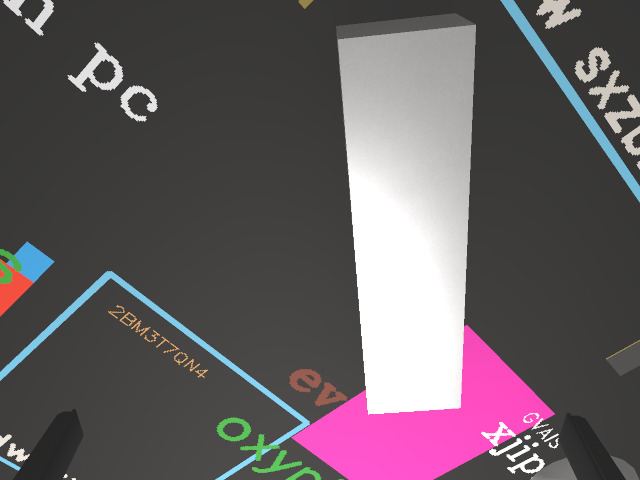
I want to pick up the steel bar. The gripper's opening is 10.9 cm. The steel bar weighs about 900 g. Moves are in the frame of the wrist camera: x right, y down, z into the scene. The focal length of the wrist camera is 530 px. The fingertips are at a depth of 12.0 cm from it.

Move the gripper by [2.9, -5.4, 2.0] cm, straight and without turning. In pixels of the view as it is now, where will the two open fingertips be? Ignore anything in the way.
[222, 190] and [636, 193]

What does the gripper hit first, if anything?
Nothing

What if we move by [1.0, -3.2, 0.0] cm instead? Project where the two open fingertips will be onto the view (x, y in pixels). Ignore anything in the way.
[123, 278] and [605, 282]

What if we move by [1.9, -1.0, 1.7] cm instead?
[185, 362] and [607, 366]
